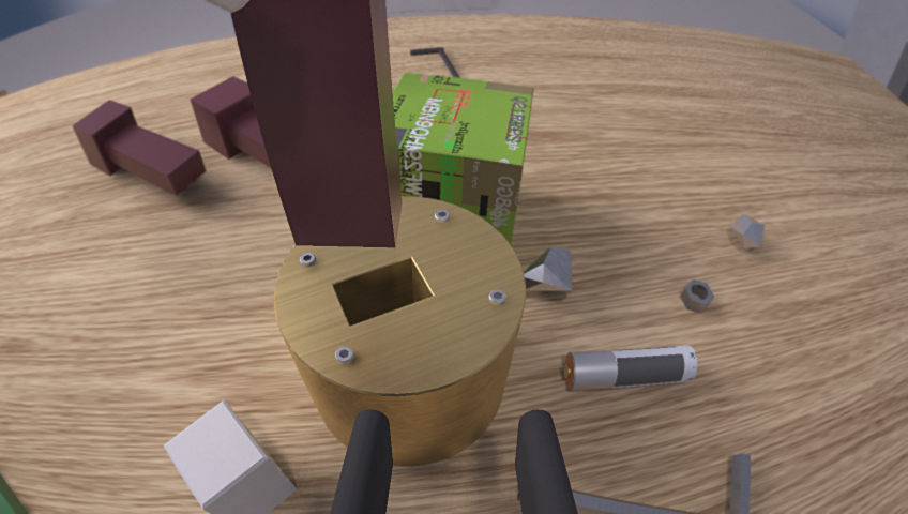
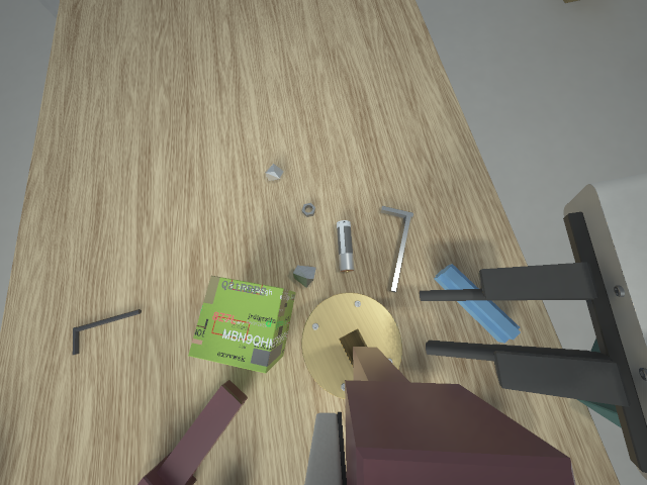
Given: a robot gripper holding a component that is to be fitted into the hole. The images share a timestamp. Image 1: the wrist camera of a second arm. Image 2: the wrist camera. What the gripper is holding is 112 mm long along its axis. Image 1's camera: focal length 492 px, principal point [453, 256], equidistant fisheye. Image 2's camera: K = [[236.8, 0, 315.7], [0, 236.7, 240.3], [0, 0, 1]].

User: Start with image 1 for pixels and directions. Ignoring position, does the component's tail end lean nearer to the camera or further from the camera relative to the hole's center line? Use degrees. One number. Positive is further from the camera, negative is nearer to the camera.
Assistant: 0
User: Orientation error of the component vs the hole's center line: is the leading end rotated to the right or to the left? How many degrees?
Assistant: Right, 1 degree
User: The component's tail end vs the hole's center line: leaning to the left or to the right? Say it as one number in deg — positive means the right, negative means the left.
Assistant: -1
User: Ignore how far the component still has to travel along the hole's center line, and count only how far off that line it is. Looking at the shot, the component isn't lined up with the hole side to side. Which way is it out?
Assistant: Left
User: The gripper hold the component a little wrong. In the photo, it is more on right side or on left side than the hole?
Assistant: Left side
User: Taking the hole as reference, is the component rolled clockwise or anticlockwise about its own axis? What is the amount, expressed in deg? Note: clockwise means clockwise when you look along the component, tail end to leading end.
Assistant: Clockwise, 28 degrees
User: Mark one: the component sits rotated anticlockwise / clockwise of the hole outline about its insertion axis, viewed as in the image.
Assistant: clockwise
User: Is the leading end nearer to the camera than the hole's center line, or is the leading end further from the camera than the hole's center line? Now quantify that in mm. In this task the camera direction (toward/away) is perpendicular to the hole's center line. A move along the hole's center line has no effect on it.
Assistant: Nearer, 1.1 mm
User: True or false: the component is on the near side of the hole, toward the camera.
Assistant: True
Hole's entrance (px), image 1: [382, 289]
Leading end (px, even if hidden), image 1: [350, 227]
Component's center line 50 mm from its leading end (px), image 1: [314, 24]
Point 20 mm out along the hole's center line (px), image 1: [375, 238]
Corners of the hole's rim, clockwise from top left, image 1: [332, 284], [411, 257], [433, 295], [349, 325]
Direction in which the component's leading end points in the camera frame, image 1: [0.00, 0.66, 0.75]
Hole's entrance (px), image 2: [356, 350]
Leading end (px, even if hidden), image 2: [365, 367]
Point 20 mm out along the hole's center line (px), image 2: [359, 355]
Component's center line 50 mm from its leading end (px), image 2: [382, 402]
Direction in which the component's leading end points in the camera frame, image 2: [0.06, 0.24, 0.97]
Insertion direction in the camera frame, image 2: [0.07, 0.26, 0.96]
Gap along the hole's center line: 26.1 mm
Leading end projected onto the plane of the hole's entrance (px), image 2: [360, 357]
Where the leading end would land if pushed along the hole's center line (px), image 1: [362, 295]
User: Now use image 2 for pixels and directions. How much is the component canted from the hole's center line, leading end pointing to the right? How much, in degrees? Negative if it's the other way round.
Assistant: -1
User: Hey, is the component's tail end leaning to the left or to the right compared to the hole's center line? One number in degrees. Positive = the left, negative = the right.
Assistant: -1
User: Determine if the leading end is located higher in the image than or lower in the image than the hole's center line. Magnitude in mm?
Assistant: Lower, 5.0 mm
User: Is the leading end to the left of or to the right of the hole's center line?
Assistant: Right
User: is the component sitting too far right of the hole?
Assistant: yes
